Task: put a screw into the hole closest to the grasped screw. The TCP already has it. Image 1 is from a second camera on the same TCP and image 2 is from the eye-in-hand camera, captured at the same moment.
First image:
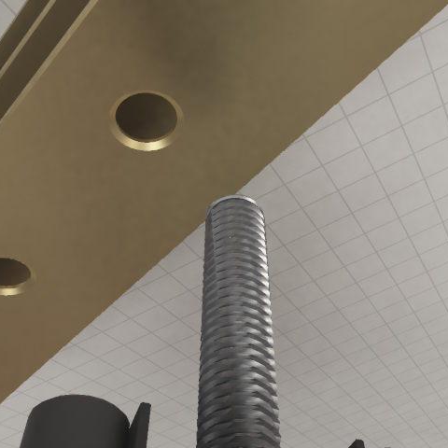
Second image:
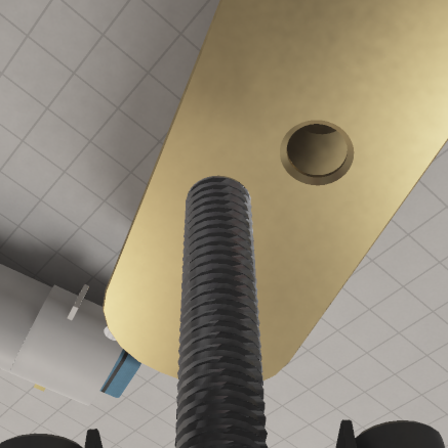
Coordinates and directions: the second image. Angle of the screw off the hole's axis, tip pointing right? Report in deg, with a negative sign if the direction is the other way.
-11

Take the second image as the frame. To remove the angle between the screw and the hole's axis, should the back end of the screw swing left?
Yes

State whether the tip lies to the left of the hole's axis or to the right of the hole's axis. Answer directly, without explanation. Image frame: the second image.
Left

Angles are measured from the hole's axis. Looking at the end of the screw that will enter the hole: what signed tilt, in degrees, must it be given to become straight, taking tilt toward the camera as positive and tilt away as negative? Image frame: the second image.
-4°
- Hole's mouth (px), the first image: (146, 121)
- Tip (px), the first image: (235, 216)
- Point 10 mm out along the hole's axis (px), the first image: (150, 159)
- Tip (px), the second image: (218, 199)
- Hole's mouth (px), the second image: (316, 153)
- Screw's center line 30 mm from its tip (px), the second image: (220, 357)
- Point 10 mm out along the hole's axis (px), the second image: (313, 183)
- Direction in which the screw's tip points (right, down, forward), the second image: [-0.07, -0.67, 0.74]
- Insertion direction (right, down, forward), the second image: [0.10, -0.59, 0.80]
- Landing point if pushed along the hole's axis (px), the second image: (236, 140)
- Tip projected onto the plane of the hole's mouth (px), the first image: (220, 142)
